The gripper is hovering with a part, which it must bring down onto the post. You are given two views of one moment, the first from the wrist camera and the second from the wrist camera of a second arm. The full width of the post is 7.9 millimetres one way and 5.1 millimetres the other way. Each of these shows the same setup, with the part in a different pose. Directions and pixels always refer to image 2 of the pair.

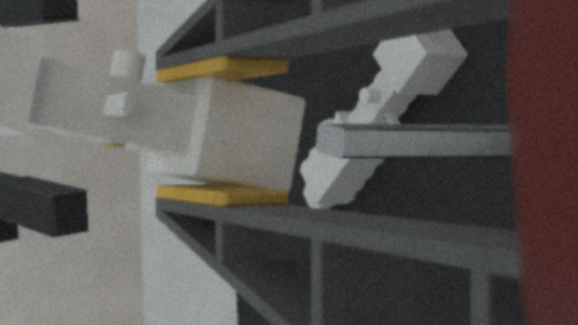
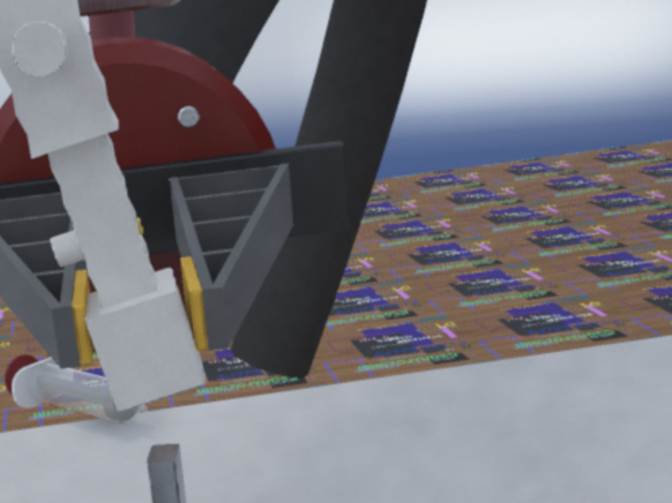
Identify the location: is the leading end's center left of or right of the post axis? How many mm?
1.0 mm right
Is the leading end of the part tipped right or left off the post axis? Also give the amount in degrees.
11.3 degrees right
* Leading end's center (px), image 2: [160, 382]
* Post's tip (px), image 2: [163, 452]

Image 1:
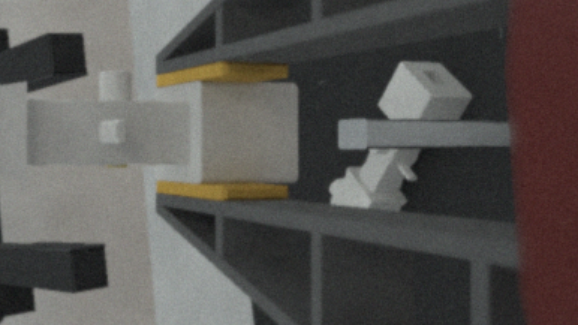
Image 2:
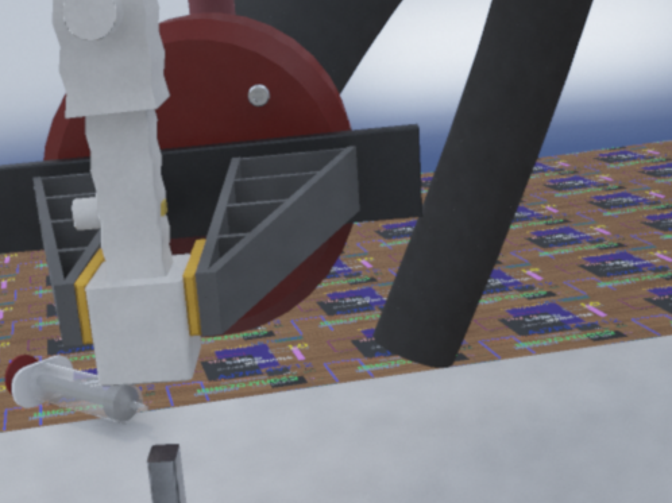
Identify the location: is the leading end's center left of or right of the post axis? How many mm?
0.0 mm
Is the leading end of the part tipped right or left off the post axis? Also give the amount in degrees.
0.0 degrees
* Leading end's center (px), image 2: [152, 365]
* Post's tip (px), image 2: [163, 452]

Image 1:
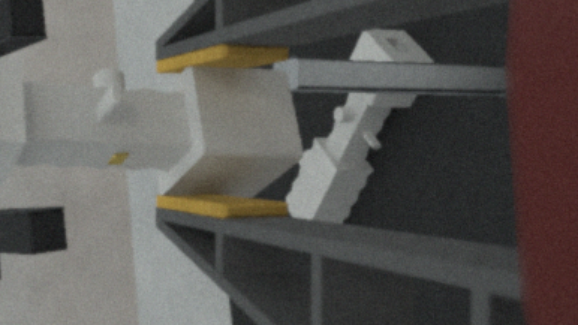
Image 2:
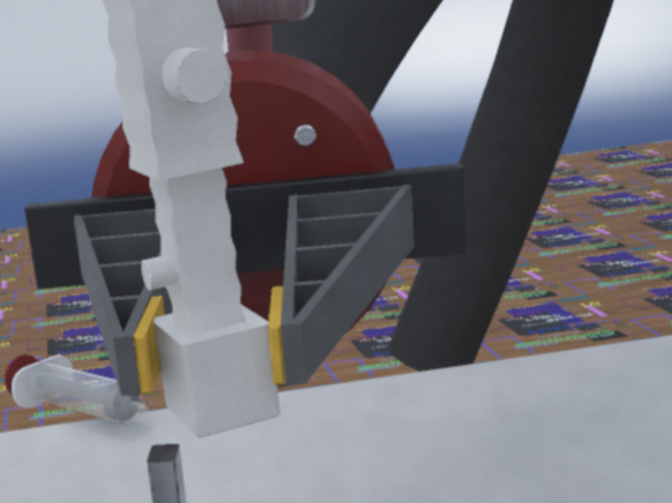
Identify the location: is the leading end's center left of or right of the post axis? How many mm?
11.0 mm right
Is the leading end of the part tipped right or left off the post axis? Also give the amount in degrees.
2.5 degrees right
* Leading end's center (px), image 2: [222, 410]
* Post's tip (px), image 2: [163, 452]
